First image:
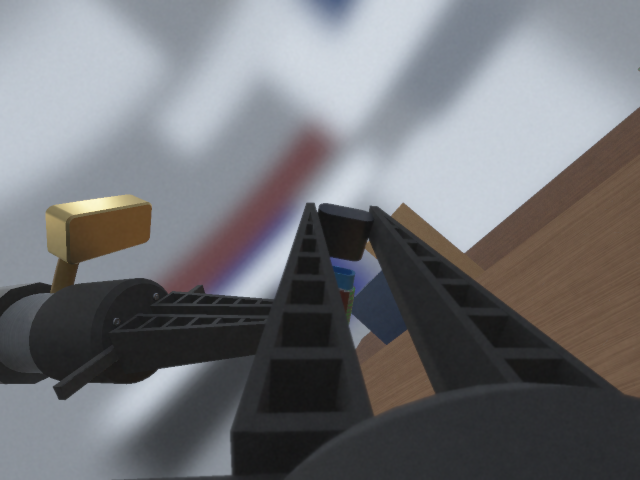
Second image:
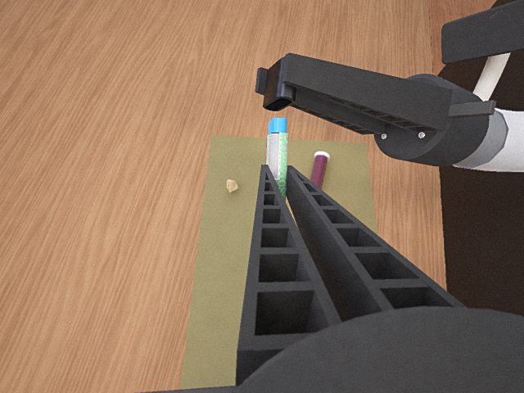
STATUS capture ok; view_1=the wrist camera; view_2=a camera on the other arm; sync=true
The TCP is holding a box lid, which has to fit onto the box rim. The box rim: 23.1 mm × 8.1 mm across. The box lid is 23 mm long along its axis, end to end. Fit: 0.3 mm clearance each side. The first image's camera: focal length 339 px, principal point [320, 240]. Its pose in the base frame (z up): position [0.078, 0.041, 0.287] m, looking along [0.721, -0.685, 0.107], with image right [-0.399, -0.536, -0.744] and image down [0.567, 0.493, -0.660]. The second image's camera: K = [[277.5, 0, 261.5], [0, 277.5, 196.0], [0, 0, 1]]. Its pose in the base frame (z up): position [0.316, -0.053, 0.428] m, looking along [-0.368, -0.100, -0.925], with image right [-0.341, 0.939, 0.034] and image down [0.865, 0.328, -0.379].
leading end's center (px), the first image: [335, 252]
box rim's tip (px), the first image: [333, 268]
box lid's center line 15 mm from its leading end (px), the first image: [342, 226]
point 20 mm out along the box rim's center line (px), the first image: [338, 232]
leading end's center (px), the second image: [278, 104]
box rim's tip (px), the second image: [277, 120]
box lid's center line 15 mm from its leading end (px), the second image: [281, 80]
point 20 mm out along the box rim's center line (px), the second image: [278, 86]
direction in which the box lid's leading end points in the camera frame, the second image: [-0.14, 0.99, -0.03]
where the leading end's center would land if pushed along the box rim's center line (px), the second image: [277, 120]
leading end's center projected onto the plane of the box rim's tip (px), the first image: [333, 268]
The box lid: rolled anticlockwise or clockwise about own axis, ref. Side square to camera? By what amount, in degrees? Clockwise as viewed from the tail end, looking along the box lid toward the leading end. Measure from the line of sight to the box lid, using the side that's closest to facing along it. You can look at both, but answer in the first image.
9.6° anticlockwise
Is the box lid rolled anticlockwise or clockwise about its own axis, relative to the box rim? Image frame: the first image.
anticlockwise
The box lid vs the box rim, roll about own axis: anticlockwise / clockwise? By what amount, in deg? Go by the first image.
17.1° anticlockwise
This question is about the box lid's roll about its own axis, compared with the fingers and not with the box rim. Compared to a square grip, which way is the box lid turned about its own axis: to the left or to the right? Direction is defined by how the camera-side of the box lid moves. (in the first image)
left
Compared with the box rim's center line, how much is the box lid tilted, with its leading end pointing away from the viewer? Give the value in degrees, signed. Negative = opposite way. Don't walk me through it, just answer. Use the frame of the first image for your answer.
8.7
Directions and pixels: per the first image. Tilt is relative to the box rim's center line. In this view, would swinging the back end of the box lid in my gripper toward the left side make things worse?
No
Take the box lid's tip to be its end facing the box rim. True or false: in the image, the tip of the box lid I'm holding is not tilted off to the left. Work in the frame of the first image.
False
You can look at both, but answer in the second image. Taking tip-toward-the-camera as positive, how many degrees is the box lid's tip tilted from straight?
9.0 degrees
